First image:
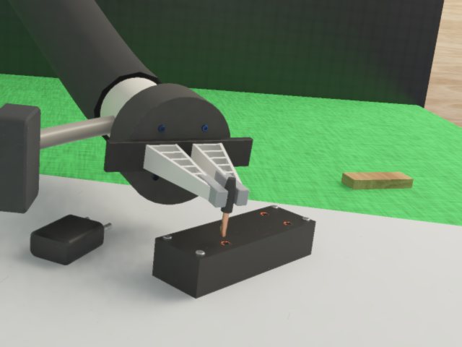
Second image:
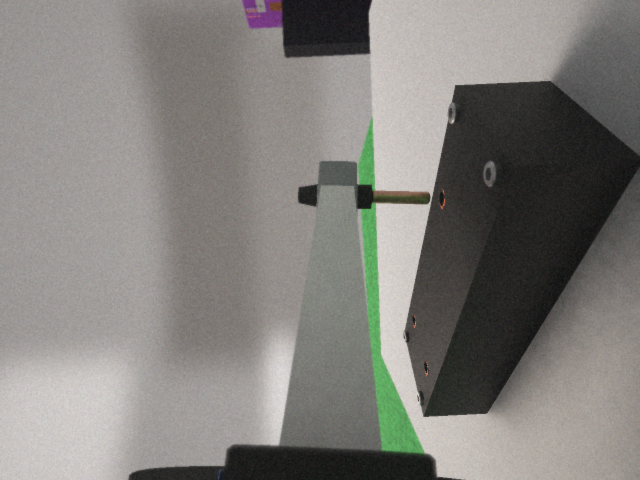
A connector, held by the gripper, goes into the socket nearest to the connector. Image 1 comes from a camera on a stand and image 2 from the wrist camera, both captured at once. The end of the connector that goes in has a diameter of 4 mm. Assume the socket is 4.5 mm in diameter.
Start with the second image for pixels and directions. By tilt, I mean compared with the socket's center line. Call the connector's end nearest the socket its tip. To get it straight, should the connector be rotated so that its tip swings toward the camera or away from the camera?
Away from the camera
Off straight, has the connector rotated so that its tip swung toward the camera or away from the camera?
Toward the camera
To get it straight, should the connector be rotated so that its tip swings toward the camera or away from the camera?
Away from the camera
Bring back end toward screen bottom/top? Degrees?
Toward screen bottom, 4°
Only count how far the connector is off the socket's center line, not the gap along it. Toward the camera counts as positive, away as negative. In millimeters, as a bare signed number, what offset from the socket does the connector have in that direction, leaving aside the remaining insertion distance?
3.1
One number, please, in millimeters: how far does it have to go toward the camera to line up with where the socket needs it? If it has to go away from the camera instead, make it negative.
-3.1 mm
